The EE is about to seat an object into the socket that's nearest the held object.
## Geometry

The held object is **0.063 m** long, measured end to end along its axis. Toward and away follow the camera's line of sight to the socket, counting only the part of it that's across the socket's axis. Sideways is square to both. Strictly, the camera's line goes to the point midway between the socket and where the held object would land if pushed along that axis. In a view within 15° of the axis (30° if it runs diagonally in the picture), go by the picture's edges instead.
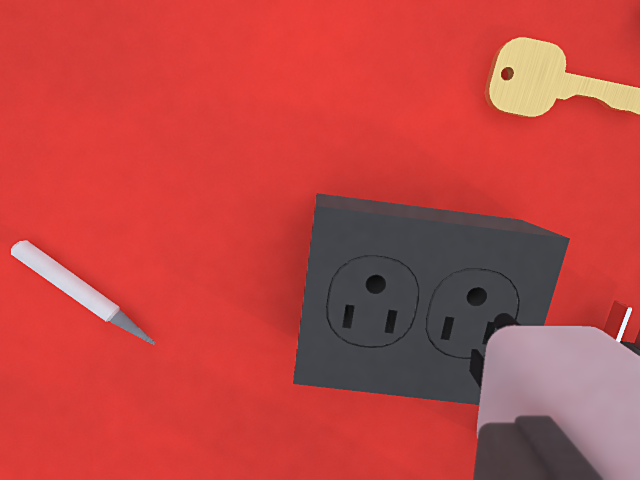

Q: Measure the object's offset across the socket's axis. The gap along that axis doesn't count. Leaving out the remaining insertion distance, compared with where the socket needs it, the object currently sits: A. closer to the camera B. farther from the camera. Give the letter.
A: B

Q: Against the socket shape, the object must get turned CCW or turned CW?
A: CW

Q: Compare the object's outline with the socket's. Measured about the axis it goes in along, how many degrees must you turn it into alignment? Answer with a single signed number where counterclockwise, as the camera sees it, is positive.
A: -7 degrees

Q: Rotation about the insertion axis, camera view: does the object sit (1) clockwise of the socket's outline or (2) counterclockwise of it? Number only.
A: 2

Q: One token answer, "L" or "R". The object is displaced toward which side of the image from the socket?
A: R

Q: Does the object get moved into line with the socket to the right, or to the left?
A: left

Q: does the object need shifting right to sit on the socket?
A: no
